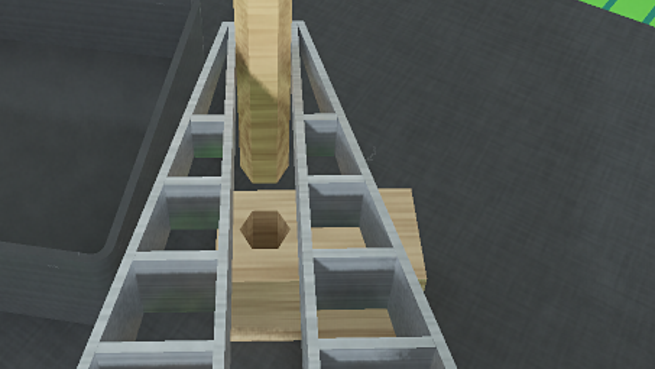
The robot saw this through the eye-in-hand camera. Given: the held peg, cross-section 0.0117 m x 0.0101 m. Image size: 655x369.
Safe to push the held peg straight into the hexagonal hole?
Yes. It's lined up and straight, so guide it straight in.
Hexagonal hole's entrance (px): (265, 229)
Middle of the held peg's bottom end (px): (264, 166)
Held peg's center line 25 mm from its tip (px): (263, 95)
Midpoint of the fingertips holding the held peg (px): (263, 31)
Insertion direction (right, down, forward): [0.00, 0.75, 0.67]
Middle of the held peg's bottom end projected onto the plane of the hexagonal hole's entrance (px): (265, 229)
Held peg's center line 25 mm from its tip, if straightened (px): (263, 95)
